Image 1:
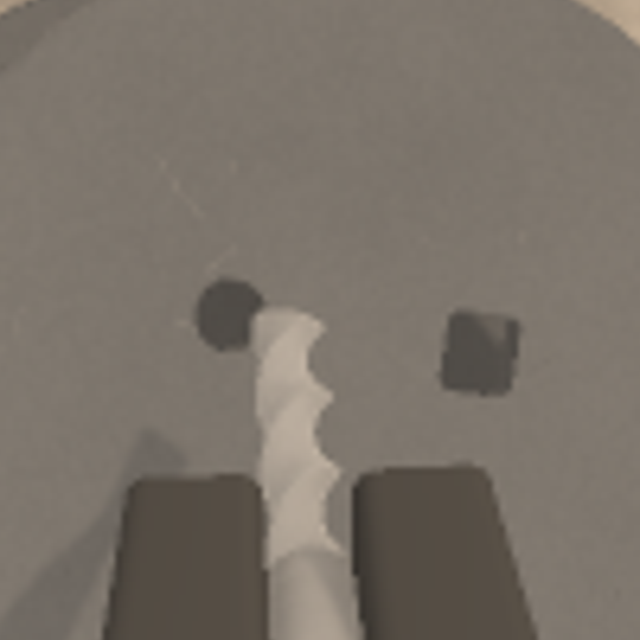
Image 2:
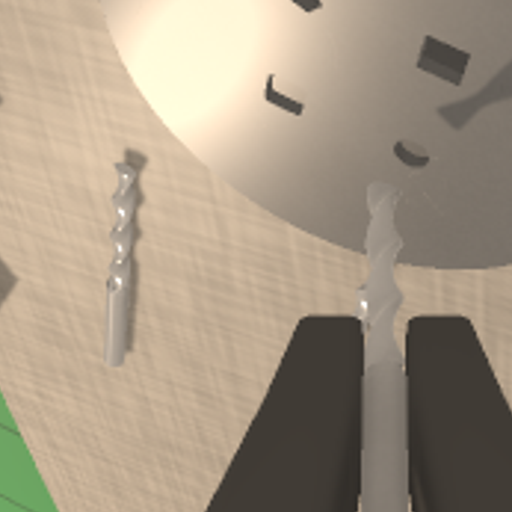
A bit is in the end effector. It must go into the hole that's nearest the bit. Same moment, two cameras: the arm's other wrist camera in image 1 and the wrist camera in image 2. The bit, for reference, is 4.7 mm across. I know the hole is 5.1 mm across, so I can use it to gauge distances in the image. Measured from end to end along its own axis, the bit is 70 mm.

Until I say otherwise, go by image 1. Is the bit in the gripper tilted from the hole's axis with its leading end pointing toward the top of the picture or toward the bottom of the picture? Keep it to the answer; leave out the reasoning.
up

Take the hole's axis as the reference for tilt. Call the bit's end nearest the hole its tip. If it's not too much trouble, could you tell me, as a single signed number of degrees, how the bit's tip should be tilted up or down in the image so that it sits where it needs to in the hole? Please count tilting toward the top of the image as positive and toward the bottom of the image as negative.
-21°

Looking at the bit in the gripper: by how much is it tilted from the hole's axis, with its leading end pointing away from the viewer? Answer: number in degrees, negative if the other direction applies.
20

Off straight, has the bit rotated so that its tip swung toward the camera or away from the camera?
Away from the camera

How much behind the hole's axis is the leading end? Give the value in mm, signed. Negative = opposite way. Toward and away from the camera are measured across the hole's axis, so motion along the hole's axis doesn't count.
1

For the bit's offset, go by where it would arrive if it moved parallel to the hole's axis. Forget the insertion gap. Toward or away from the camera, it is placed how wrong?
Too far away from the camera
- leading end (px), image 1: (287, 324)
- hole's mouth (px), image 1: (230, 315)
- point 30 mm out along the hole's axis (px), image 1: (437, 340)
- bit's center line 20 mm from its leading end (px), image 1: (298, 446)
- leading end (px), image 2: (384, 189)
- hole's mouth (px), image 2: (411, 153)
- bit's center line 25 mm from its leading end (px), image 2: (384, 302)
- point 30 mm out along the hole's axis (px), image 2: (317, 320)
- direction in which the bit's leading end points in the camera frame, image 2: [0.00, -0.50, 0.87]
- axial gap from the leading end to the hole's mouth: 8 mm
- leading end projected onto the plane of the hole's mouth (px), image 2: (406, 151)
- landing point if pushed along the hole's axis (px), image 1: (240, 318)
